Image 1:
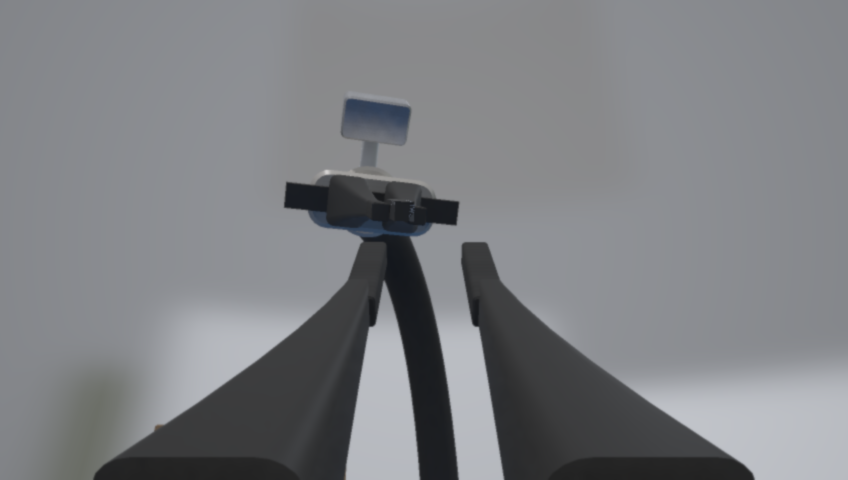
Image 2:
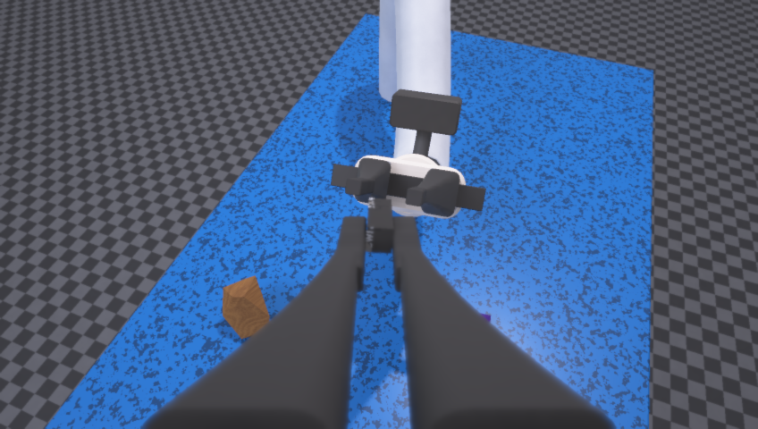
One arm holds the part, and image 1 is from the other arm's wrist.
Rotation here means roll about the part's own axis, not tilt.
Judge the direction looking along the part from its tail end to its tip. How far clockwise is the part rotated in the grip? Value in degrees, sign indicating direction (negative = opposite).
5
